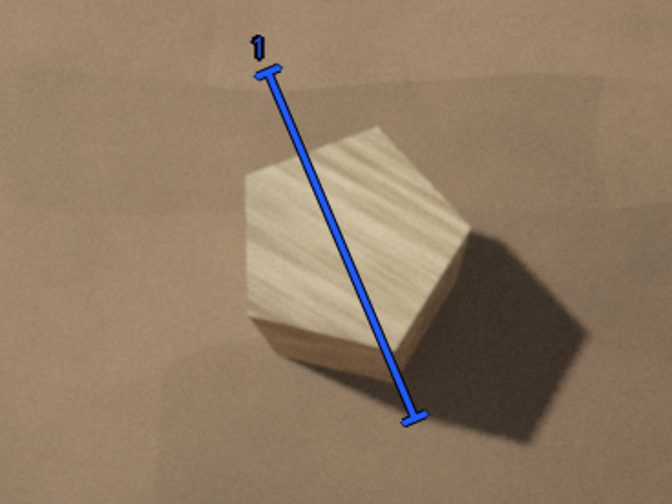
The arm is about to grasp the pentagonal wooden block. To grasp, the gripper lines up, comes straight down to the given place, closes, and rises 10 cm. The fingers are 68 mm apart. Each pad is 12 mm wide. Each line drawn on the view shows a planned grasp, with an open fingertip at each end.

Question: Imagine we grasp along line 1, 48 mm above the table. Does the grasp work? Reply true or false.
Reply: false
